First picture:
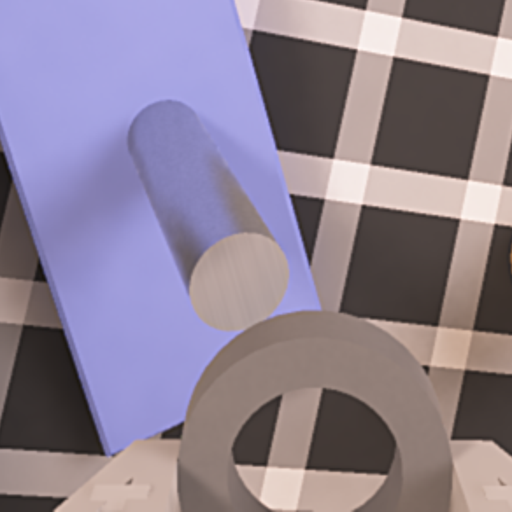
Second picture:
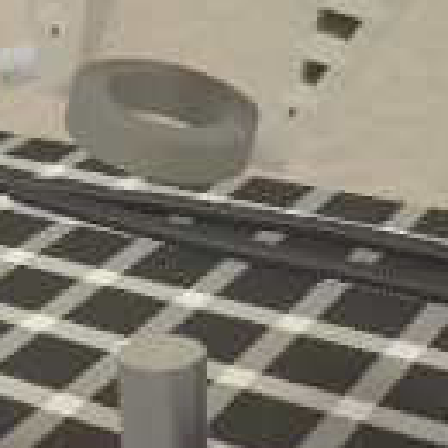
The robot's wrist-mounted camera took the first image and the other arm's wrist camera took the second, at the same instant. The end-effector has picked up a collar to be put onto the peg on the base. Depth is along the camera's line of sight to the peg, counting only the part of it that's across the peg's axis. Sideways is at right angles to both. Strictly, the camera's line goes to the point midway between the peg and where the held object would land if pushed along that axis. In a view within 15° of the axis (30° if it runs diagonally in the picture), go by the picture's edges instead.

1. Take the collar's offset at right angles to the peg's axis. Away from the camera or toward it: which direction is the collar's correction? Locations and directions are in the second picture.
Away from the camera.
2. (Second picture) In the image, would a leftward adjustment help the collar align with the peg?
Yes
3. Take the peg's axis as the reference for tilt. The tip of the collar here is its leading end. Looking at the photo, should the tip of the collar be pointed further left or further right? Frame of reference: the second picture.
It should be pointed further right.
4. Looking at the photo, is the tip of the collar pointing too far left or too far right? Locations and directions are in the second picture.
It's pointing too far left.
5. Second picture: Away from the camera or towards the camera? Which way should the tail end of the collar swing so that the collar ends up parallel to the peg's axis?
away
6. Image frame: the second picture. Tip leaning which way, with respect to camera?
Away from the camera.
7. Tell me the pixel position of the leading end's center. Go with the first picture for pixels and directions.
(313, 438)
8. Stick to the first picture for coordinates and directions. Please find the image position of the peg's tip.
(240, 282)
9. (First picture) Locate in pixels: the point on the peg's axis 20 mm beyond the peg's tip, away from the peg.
(288, 375)
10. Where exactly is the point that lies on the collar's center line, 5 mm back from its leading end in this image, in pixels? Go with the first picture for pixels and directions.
(314, 469)
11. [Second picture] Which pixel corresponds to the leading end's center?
(157, 139)
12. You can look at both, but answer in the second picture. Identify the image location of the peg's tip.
(160, 351)
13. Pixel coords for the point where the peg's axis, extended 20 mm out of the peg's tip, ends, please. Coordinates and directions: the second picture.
(155, 217)
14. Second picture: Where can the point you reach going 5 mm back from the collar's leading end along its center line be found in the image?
(166, 104)
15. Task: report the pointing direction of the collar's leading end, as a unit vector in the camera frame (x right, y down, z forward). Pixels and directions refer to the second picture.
[-0.18, 0.79, 0.58]
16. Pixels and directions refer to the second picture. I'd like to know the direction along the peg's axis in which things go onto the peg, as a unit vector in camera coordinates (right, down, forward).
[0.07, 0.91, 0.41]
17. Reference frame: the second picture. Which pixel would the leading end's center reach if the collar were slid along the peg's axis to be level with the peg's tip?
(165, 353)
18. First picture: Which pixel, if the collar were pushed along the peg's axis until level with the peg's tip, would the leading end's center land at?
(233, 278)
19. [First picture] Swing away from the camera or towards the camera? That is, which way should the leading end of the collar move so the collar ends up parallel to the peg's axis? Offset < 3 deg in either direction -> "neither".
towards
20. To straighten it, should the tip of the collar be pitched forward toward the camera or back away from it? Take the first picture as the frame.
The tip should be pitched forward toward the camera.
